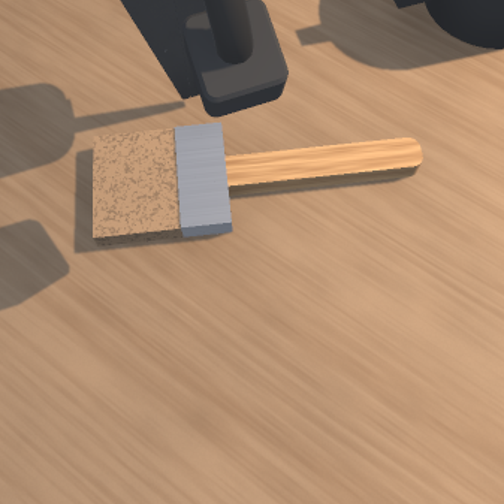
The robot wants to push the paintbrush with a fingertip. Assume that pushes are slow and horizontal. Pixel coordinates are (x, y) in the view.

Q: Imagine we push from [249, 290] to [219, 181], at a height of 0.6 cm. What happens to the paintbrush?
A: It slides along with almost no turn.
